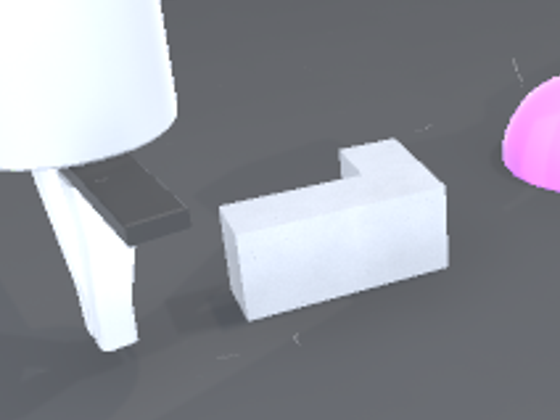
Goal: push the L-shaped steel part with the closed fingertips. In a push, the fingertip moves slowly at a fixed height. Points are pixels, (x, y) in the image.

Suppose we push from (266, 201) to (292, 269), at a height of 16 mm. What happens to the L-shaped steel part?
It slides, and turns counterclockwise by about 45° (seen from above).

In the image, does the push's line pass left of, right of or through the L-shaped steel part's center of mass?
Left of it

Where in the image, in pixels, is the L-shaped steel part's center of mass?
(349, 226)

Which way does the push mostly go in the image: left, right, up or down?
down
